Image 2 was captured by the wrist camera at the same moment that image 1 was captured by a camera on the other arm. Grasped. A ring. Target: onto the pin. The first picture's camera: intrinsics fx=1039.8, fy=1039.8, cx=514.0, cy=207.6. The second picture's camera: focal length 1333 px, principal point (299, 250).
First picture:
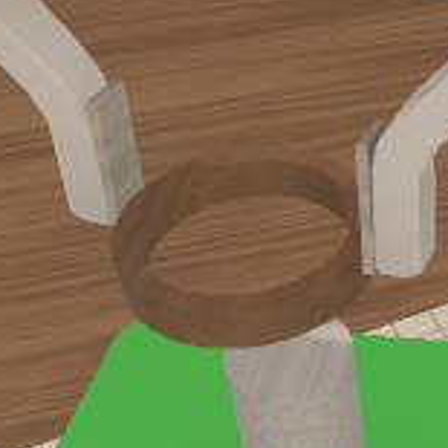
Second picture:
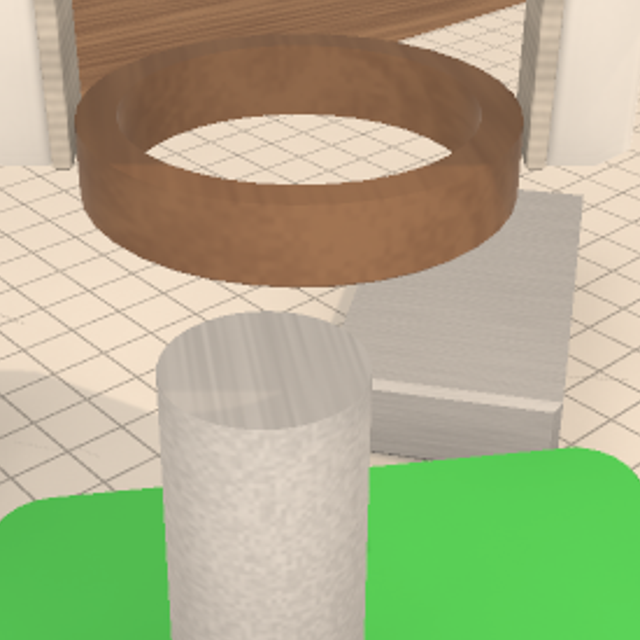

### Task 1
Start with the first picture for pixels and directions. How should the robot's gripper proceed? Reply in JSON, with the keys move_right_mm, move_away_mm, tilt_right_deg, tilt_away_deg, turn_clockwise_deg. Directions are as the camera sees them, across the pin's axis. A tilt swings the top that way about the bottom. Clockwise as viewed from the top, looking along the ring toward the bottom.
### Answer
{"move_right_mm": 2.9, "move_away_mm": -1.9, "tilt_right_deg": 0, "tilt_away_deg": 0, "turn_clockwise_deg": 0}

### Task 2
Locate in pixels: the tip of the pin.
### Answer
(288, 351)

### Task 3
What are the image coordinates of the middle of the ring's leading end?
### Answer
(252, 258)

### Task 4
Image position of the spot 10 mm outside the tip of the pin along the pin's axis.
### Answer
(281, 308)

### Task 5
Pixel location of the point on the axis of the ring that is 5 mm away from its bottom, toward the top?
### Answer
(248, 234)

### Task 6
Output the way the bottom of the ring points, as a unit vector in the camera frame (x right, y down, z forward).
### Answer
[-0.01, 0.78, 0.62]

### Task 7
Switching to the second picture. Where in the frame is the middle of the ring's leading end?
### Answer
(298, 182)

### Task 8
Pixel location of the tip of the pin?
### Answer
(264, 366)

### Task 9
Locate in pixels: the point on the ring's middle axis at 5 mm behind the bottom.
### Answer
(299, 131)

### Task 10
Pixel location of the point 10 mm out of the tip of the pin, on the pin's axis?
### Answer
(262, 277)

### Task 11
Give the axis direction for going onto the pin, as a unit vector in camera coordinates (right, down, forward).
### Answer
[0.00, 0.88, 0.47]

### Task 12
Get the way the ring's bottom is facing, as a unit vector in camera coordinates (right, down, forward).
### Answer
[0.00, 0.88, 0.47]

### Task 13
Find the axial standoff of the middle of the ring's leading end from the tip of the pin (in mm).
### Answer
19.9 mm

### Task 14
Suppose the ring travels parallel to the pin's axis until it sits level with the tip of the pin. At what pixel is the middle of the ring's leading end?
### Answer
(298, 366)

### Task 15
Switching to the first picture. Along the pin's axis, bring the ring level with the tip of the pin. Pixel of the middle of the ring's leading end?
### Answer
(270, 347)
